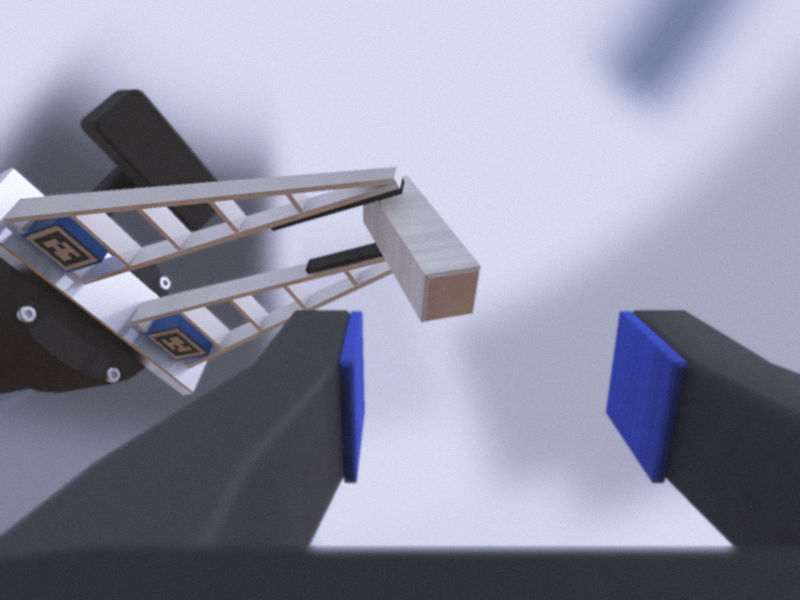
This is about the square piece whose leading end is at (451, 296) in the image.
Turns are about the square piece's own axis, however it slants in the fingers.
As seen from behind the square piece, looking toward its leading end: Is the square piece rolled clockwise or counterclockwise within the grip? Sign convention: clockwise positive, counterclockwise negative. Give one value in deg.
-30

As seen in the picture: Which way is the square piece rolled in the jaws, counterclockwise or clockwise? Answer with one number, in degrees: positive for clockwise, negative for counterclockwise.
30
